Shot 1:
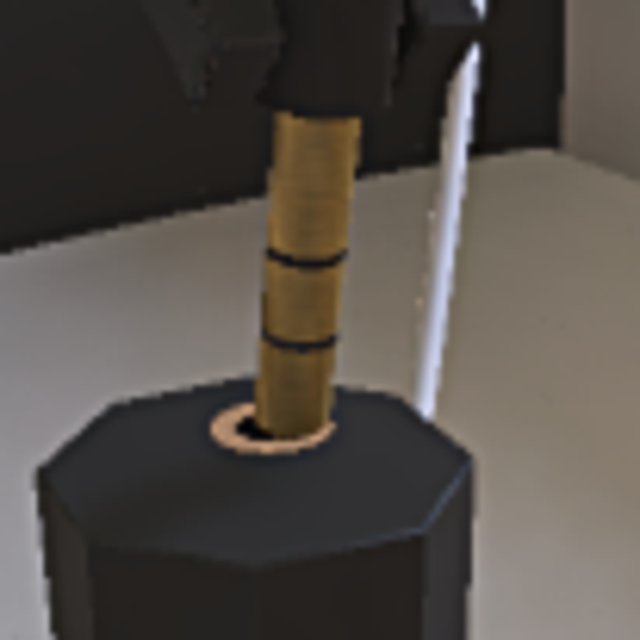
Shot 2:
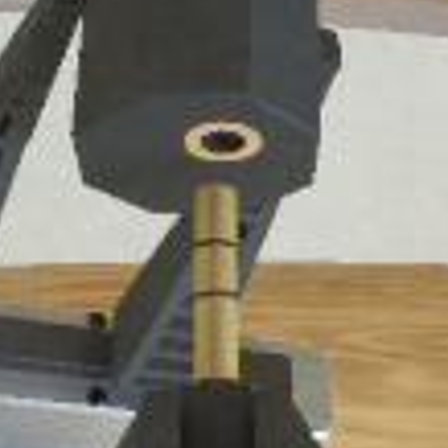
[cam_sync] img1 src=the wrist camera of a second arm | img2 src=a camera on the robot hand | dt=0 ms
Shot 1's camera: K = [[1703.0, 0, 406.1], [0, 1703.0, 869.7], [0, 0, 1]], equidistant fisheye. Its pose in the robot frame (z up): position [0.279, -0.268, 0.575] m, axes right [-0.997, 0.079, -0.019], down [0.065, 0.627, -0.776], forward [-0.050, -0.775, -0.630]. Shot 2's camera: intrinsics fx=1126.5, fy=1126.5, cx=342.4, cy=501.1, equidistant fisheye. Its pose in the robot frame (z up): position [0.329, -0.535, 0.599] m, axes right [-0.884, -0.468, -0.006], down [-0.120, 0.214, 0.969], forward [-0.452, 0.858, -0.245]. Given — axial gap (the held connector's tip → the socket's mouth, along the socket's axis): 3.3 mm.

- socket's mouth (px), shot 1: (271, 426)
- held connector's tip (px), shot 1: (291, 426)
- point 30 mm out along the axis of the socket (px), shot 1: (265, 99)
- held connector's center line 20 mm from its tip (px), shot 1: (309, 212)
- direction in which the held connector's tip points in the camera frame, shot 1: [-0.11, 0.68, 0.72]
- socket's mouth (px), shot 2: (222, 142)
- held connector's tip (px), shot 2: (214, 186)
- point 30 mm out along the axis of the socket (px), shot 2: (219, 339)
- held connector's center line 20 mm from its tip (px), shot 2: (215, 319)
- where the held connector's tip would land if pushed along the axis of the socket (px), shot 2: (214, 167)
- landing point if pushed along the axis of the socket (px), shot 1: (291, 461)
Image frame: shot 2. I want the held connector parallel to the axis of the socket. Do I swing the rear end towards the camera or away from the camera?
towards
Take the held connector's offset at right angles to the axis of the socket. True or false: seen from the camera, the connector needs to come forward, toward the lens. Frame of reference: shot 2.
True
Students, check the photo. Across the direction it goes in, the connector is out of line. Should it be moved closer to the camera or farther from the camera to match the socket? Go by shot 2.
Closer
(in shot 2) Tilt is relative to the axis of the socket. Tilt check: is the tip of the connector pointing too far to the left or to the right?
left
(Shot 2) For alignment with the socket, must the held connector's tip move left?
no
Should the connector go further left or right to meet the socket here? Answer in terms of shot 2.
right
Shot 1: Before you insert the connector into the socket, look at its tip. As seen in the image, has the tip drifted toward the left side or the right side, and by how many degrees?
The left side, 5 degrees
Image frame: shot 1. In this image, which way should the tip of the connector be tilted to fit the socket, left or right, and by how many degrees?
Right, 5 degrees
